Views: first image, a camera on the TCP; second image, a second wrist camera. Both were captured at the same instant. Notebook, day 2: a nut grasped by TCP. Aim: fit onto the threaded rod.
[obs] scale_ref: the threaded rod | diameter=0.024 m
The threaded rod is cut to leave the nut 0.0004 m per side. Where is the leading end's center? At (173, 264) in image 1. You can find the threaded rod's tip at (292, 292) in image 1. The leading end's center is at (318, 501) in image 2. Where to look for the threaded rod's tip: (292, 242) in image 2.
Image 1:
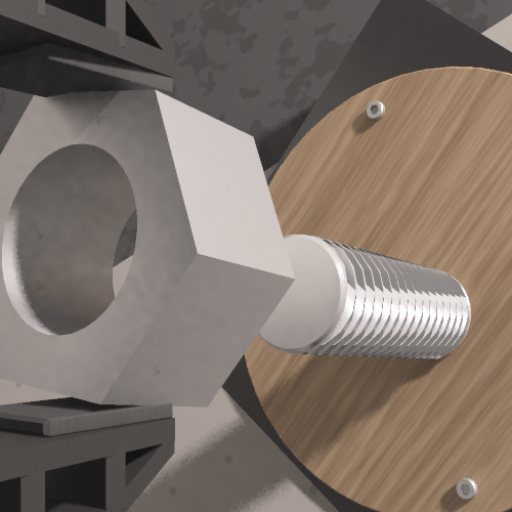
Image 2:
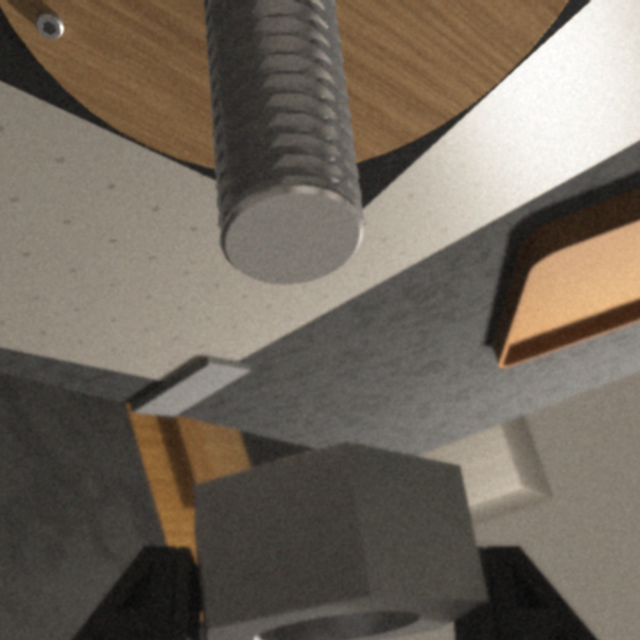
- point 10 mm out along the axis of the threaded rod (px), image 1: (262, 287)
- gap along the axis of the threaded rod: 4.21 cm
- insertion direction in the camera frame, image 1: [0.52, 0.08, 0.85]
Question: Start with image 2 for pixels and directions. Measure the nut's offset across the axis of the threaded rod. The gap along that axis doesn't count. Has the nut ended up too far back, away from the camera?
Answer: Yes
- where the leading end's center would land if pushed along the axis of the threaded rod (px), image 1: (321, 289)
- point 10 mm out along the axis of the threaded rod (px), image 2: (297, 296)
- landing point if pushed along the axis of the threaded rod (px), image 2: (295, 269)
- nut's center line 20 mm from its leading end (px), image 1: (67, 239)
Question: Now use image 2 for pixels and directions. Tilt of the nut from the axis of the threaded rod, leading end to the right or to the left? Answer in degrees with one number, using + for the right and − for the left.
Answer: -2
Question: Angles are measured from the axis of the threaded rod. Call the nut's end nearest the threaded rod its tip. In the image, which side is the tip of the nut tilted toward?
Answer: Left
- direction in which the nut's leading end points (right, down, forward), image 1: [0.53, 0.12, 0.84]
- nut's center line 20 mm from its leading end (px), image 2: (336, 627)
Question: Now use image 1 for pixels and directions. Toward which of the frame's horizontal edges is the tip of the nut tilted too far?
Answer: Toward the bottom edge
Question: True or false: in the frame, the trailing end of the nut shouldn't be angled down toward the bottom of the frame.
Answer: False
